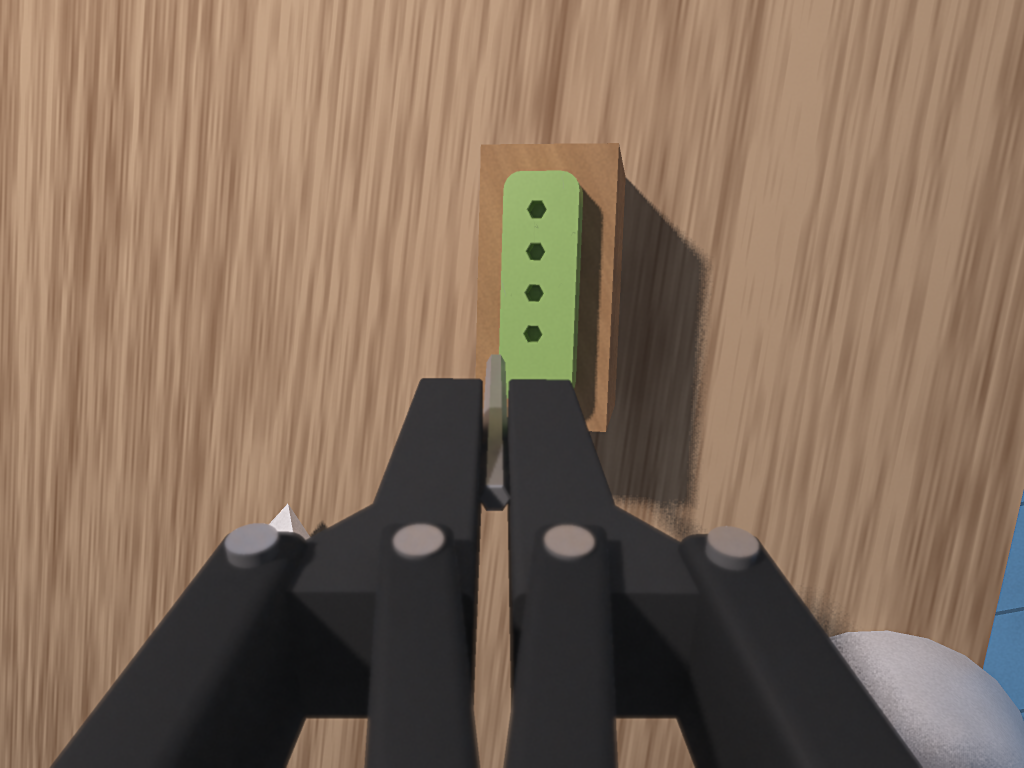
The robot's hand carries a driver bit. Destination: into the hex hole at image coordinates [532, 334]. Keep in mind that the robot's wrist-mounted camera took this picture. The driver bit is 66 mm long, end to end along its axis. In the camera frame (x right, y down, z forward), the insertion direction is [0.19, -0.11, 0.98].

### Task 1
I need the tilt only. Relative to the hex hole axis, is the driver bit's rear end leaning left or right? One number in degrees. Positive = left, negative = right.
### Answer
-12
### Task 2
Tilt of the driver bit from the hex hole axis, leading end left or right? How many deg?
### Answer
left, 12 degrees
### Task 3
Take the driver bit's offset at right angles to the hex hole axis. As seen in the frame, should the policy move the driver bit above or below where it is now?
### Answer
Above
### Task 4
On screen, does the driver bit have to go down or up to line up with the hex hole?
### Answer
Up
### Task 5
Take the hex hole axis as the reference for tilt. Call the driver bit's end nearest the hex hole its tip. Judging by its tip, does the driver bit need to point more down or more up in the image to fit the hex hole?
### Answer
down
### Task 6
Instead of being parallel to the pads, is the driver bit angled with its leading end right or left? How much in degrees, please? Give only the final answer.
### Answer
0 degrees
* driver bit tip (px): (496, 362)
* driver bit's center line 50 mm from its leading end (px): (495, 448)
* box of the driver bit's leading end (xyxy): [487, 354, 504, 370]
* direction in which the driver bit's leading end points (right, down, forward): [-0.02, -0.27, 0.96]
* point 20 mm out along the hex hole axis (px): (516, 339)
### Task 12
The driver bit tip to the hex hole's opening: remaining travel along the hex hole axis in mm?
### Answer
Can't tell exactly when looking along the axis: probably 6 to 23 mm. A look from the side would settle it.
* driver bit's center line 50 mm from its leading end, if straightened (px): (420, 393)
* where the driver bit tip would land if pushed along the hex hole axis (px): (507, 357)
